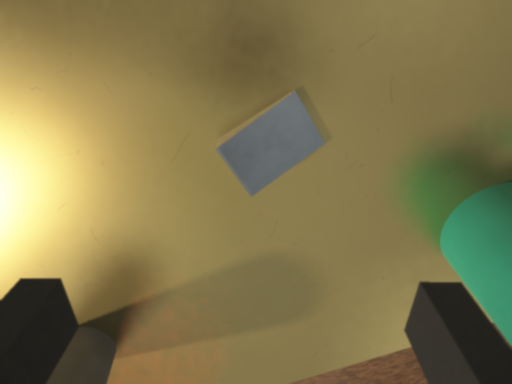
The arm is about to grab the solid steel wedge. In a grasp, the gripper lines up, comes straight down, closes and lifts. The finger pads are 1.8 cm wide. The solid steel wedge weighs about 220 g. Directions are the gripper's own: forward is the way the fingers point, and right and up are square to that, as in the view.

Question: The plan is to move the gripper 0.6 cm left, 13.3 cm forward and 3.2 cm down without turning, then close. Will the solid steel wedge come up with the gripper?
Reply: No.

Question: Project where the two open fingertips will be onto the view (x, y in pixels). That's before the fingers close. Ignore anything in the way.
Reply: (176, 182) and (310, 183)

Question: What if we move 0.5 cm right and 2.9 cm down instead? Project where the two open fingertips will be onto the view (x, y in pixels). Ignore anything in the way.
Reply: (114, 365) and (404, 369)
